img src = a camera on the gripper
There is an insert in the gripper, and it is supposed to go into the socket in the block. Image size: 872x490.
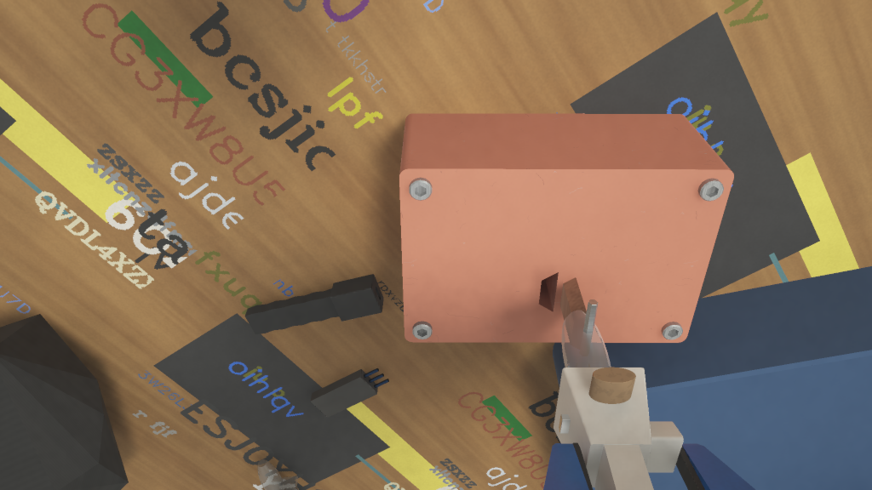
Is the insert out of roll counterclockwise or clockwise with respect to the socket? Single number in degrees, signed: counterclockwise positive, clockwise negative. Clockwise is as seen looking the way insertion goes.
0
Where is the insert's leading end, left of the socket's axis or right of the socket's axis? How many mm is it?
right, 5 mm
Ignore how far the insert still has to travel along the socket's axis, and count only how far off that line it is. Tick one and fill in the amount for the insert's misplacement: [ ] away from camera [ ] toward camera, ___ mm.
Away from camera, 2 mm
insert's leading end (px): [567, 293]
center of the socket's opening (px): [547, 292]
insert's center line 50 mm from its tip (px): [605, 429]
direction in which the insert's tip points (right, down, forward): [0.00, -0.55, 0.84]
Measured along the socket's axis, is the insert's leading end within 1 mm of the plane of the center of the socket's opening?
yes
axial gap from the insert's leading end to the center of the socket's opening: 0 mm
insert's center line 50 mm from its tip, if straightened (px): [605, 430]
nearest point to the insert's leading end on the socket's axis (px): [548, 292]
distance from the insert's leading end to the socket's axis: 6 mm
